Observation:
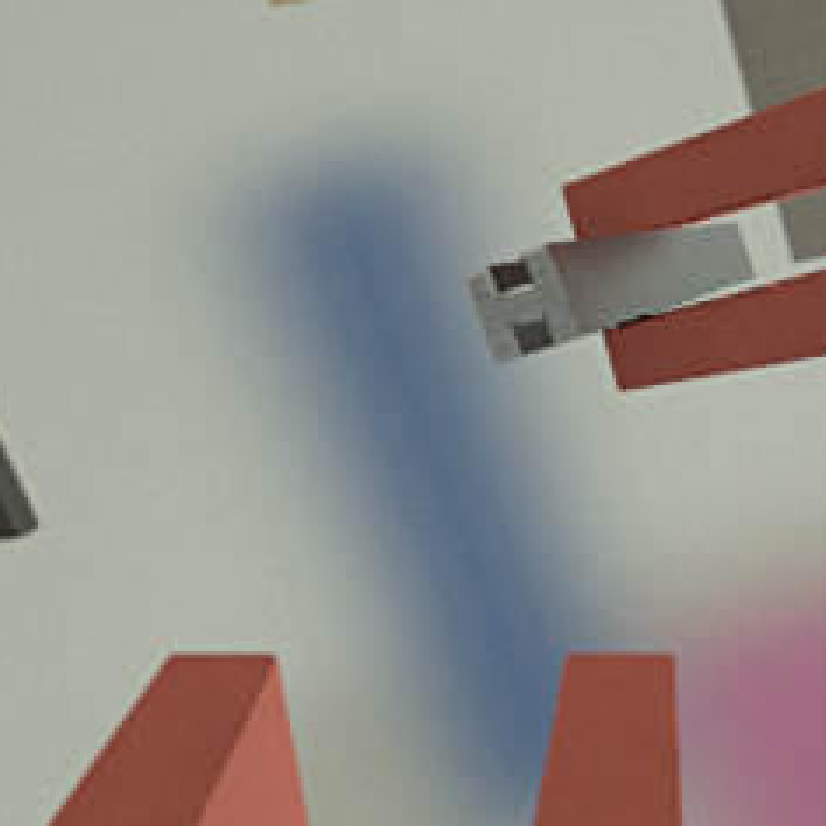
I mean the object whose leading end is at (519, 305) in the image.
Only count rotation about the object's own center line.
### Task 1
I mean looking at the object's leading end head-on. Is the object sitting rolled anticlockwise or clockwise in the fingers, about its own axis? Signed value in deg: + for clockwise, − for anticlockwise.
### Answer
-5
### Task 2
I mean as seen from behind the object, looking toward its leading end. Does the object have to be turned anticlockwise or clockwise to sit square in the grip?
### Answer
Anticlockwise
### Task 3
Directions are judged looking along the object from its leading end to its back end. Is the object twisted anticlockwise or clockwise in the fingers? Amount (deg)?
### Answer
Anticlockwise, 5 degrees
